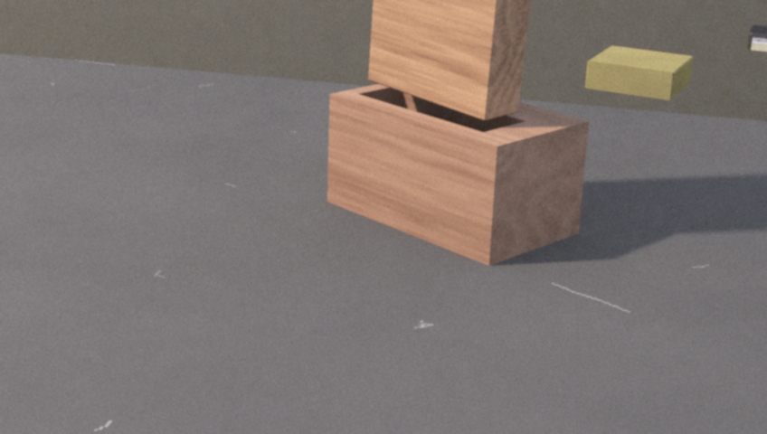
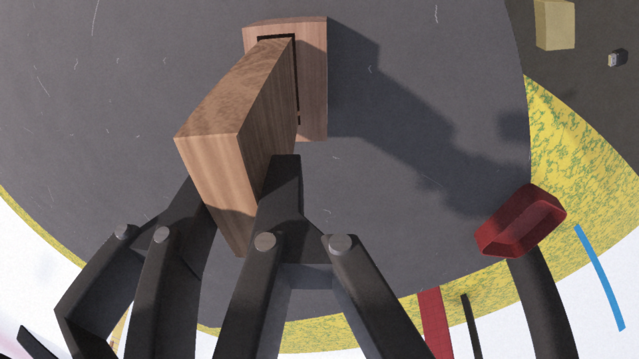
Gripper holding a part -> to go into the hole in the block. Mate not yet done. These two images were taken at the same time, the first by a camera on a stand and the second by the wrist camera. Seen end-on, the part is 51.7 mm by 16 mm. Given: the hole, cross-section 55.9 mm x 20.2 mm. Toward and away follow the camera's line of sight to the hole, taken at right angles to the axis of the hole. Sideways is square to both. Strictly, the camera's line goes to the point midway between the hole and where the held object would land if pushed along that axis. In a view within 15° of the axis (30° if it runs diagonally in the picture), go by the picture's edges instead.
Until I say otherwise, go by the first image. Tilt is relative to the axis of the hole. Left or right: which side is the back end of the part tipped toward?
Right
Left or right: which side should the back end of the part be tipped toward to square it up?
Left
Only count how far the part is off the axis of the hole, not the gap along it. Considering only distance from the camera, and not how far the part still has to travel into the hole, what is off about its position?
It is too far from the camera
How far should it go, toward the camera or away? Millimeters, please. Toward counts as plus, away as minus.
+1.3 mm
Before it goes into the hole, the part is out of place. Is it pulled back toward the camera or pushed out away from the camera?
Pushed out
